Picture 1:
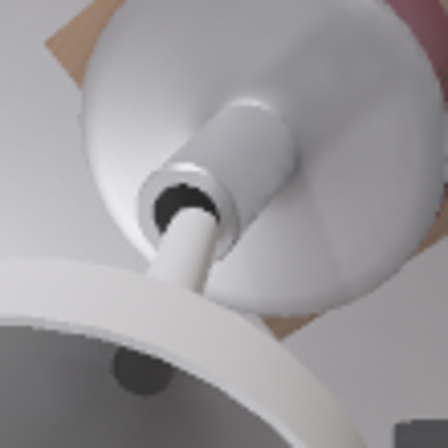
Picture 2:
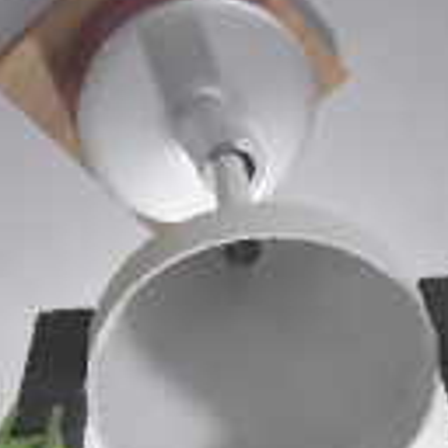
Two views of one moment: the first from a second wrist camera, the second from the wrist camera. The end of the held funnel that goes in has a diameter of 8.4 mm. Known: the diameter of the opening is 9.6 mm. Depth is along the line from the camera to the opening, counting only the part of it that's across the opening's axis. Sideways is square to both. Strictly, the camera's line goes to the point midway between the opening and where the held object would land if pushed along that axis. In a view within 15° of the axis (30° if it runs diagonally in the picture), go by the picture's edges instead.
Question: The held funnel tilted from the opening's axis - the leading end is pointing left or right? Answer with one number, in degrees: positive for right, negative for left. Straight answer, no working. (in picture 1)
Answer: -9

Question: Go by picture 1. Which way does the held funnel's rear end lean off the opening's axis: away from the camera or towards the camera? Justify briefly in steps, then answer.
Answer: Leading end at (194, 231)
50 mm back along its center line: (118, 430)
If it were straight, that would be at (25, 419)
The difference has a component of 49.1 px towards the camera
At about 7.95 px/mm, that's 49.1 / 7.95 = 6.2 mm
Its rear end leans asin(6.2 / 50) = 7° that way, so its leading end points away from the camera
Final answer: Towards
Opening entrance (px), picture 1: (186, 217)
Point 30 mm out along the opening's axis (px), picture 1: (95, 314)
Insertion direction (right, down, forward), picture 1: [0.30, -0.32, 0.90]
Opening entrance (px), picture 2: (234, 169)
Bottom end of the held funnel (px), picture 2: (228, 167)
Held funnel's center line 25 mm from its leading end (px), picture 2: (237, 221)
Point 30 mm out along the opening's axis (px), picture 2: (275, 233)
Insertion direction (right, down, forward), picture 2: [-0.24, -0.47, 0.85]
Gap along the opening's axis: 1.3 mm
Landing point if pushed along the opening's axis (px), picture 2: (227, 165)
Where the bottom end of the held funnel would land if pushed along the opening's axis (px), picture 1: (198, 228)

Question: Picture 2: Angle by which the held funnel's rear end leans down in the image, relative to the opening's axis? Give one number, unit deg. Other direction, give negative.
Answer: 0
